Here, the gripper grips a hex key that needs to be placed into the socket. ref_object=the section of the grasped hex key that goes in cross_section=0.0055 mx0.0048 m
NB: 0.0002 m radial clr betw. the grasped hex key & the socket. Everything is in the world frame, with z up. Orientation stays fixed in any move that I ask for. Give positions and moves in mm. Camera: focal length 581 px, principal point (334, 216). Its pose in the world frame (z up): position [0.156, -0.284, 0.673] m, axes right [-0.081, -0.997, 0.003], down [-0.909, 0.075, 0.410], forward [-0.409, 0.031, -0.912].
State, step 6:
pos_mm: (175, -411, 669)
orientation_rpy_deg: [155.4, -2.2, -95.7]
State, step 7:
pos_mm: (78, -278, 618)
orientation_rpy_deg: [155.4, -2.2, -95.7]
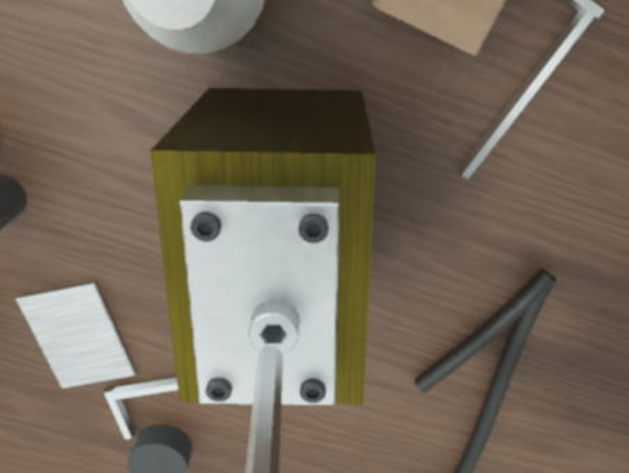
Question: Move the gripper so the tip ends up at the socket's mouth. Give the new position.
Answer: (79, -278, 612)

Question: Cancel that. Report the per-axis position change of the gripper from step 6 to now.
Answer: (-97, 133, -51)
